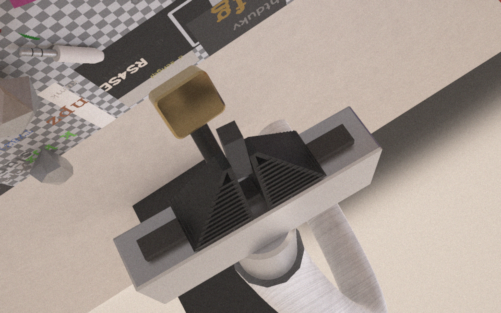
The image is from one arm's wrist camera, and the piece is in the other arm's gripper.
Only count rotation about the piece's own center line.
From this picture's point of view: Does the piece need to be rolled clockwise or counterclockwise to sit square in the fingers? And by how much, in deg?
counterclockwise, 4°
